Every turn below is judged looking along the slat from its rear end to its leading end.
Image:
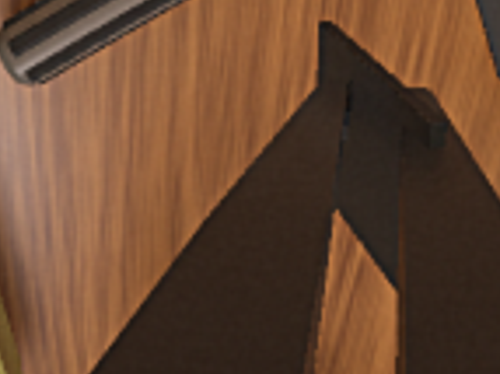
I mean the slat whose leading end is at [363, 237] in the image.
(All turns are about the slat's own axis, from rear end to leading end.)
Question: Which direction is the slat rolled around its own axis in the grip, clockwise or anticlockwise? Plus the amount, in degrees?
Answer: anticlockwise, 24°

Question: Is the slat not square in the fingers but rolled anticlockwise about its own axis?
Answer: yes
